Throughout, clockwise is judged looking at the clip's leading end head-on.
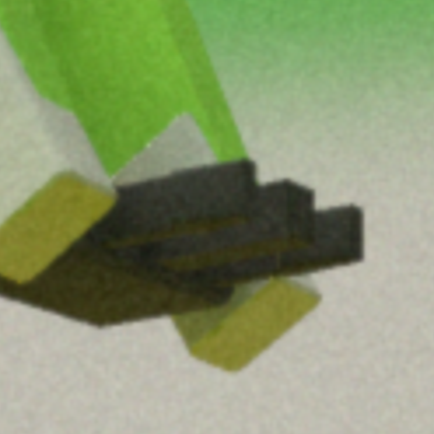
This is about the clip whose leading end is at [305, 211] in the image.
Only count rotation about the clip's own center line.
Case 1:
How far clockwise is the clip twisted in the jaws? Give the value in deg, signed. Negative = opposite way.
-4
